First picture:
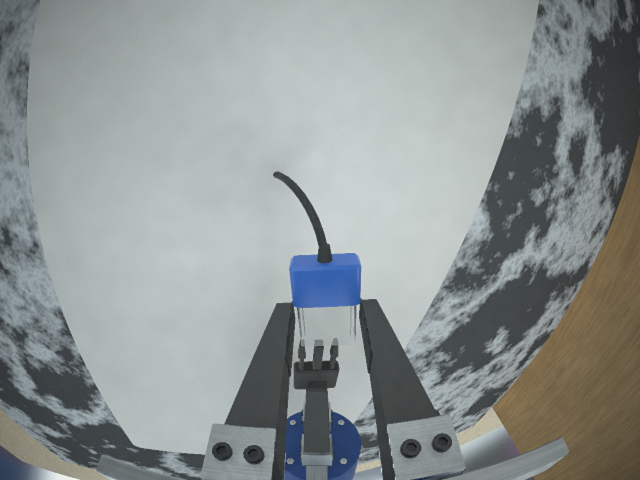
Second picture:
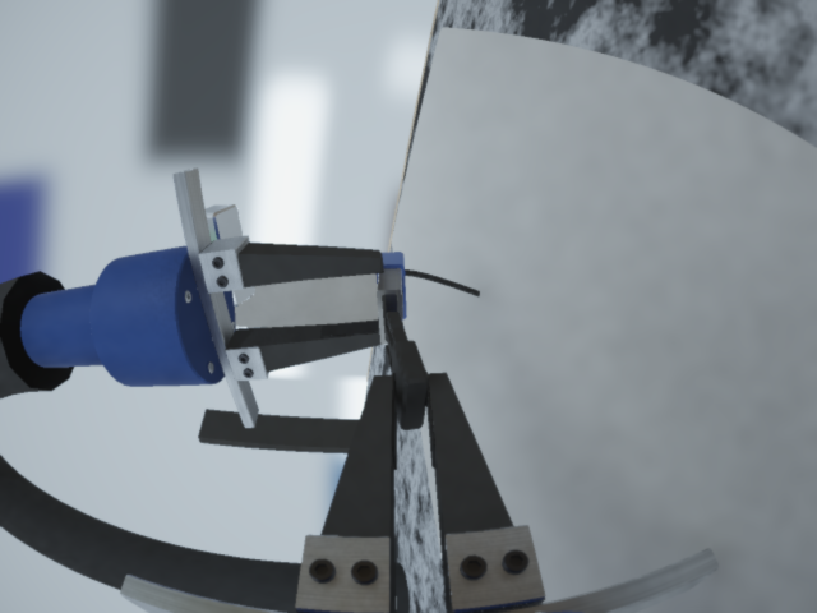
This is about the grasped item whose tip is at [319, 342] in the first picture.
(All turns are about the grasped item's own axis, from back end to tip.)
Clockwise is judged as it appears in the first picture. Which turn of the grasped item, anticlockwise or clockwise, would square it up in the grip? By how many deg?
6° clockwise
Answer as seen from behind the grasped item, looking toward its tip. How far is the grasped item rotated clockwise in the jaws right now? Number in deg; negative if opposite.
6
